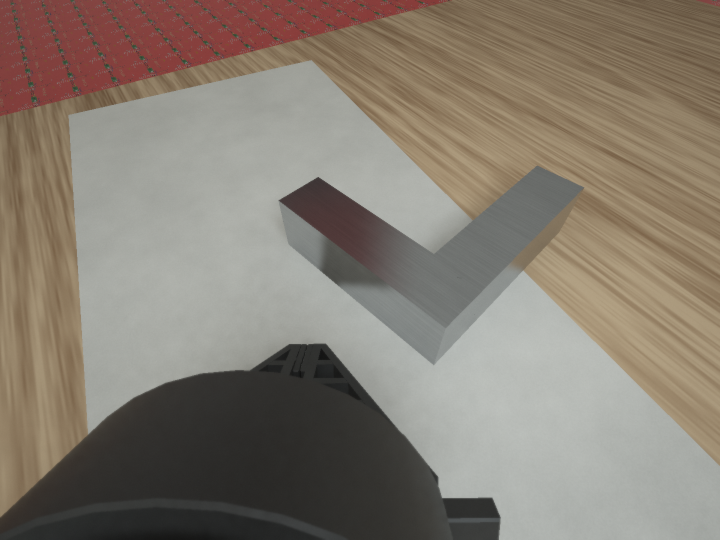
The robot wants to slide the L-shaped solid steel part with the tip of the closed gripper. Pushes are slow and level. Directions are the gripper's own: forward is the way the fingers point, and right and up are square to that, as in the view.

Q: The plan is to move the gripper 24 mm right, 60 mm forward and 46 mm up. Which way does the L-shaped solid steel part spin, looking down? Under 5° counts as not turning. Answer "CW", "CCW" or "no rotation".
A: CW

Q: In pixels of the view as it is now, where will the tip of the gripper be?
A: [365, 227]

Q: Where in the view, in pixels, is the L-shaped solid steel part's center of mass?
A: [434, 252]

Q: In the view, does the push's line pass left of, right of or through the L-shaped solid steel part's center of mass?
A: Left of it
